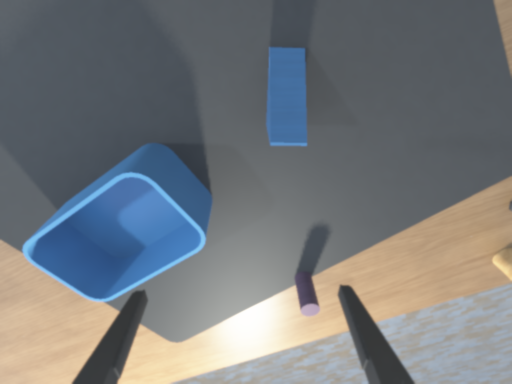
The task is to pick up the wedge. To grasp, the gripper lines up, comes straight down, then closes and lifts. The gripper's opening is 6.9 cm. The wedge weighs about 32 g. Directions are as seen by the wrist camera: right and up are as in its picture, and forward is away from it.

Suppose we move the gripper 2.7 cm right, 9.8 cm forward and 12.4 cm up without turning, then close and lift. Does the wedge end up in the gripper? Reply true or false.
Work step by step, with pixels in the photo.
Open fingertips: (238, 68) and (334, 68)
Their height above the table: 0.9 cm
Way in: clear.
The fingers overlap it by 0.6 cm from their tips.
Width at the pads: 2.4 cm
Once gripped, the pads press on it head-on.
Weight: about 32 g
Center of mass: (285, 104), 2.4 cm horizontally from the middle of where it's gripped
The pads can hold that.
Answer: true

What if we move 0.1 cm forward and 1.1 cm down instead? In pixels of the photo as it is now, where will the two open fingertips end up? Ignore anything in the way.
(147, 323) and (337, 318)

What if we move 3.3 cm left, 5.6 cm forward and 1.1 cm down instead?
(126, 277) and (249, 273)

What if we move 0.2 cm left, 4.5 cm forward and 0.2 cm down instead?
(177, 267) and (308, 263)

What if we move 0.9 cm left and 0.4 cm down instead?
(121, 305) and (313, 299)
